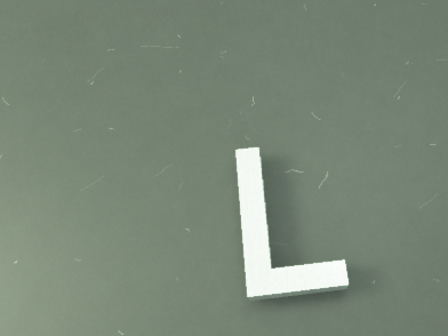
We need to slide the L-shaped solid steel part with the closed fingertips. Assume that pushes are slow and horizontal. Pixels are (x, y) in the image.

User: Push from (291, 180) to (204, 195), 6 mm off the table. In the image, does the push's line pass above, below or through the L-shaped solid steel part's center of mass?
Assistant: Above it

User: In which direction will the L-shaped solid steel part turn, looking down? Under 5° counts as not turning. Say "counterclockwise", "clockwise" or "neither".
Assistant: counterclockwise
